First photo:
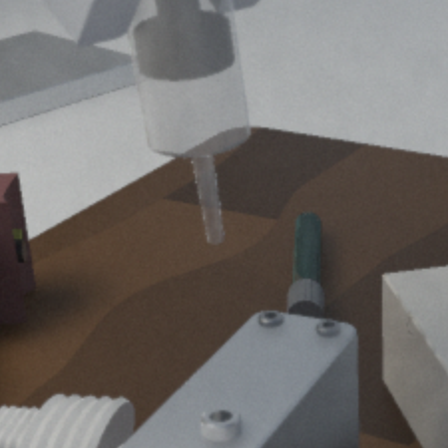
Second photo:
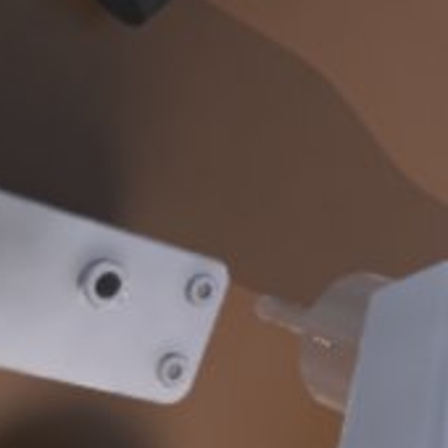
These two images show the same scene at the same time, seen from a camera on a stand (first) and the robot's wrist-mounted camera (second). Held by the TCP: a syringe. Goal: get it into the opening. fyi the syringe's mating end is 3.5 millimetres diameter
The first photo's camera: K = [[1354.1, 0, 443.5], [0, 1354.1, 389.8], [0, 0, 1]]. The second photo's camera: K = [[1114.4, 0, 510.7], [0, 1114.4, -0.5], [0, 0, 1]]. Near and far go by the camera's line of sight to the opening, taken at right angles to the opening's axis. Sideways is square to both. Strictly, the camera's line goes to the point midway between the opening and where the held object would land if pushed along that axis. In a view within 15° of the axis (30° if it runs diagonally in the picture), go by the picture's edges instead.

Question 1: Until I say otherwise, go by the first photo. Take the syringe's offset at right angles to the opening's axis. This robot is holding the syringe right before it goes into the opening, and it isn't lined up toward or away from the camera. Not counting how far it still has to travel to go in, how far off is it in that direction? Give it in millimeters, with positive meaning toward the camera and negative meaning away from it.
+5 mm

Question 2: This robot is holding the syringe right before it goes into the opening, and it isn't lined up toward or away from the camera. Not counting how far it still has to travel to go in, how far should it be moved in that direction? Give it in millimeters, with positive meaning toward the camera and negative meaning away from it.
-5 mm

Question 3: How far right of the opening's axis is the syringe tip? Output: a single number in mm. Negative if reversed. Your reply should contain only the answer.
2

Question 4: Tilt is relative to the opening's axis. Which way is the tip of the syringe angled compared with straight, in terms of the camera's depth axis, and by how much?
Away from the camera, 4°

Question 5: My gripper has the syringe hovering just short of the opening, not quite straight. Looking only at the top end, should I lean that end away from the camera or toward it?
Away from the camera.

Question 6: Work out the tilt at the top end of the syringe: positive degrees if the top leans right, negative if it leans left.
-4°

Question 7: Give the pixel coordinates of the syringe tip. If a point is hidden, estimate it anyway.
(216, 240)

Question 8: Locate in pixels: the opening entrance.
(221, 416)

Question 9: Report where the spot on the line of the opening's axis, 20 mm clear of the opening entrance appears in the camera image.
(213, 321)

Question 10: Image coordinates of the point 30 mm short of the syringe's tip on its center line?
(188, 71)

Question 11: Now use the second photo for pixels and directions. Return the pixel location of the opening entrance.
(108, 285)

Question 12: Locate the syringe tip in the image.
(263, 305)

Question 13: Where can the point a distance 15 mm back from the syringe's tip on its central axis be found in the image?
(331, 331)

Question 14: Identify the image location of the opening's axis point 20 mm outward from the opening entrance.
(167, 306)

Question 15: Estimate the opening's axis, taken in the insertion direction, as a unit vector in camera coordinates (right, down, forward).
[-0.70, 0.03, 0.72]

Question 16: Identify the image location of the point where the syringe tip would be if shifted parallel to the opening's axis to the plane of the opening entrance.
(138, 267)

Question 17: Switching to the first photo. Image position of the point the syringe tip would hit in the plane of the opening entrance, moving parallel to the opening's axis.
(231, 429)
